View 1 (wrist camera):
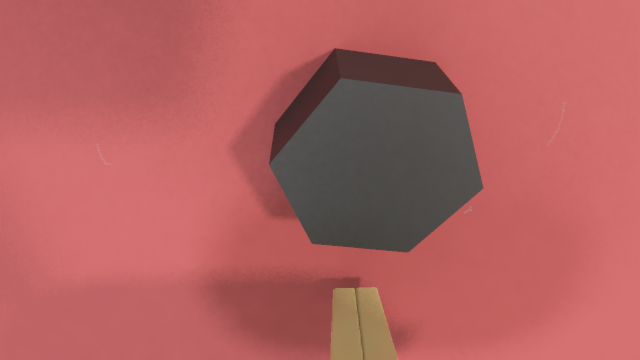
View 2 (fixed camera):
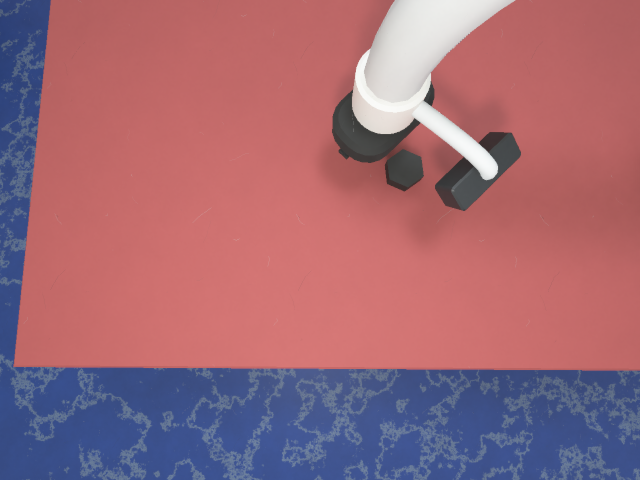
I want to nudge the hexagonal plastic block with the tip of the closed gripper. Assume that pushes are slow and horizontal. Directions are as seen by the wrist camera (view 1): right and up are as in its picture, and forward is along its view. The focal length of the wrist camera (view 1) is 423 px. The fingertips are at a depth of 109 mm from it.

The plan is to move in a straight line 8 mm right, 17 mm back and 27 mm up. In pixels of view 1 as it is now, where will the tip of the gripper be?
[398, 199]

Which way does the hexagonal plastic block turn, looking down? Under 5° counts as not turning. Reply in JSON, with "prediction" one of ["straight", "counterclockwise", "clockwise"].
{"prediction": "counterclockwise"}

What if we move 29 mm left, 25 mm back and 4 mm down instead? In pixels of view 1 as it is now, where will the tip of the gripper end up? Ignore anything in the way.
[220, 357]
